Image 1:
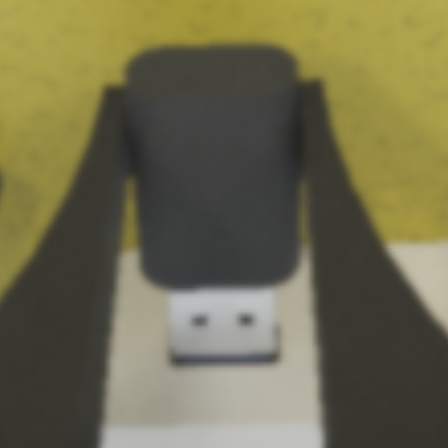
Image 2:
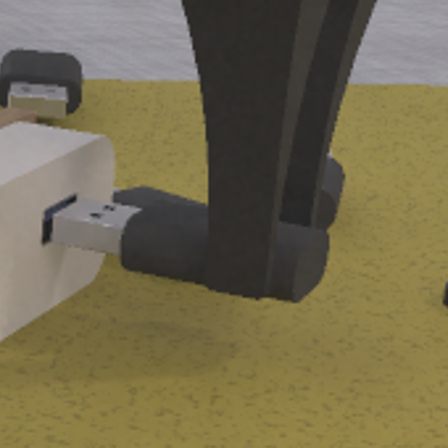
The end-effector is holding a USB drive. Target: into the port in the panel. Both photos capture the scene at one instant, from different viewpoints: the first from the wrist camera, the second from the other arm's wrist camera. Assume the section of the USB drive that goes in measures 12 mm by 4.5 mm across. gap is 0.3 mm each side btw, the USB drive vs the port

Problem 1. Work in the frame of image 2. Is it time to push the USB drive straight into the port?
Yes. It's lined up and straight, so push it straight in.
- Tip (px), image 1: x=224, y=338
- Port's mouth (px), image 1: x=224, y=344
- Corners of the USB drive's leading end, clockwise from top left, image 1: x=174, y=323, x=274, y=320, x=276, y=354, x=172, y=357
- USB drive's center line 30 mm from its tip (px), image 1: x=214, y=137
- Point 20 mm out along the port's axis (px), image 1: x=219, y=216
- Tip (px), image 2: x=66, y=219
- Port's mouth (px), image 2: x=59, y=219
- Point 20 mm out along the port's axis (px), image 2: x=183, y=242
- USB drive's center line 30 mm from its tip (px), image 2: x=254, y=255
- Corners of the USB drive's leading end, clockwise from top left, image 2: x=52, y=213, x=82, y=197, x=80, y=225, x=49, y=242
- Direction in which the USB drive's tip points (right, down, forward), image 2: [-0.95, -0.18, 0.24]
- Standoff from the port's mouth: 1.1 mm
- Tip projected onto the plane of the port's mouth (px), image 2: x=59, y=218
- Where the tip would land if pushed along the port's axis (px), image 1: x=224, y=345
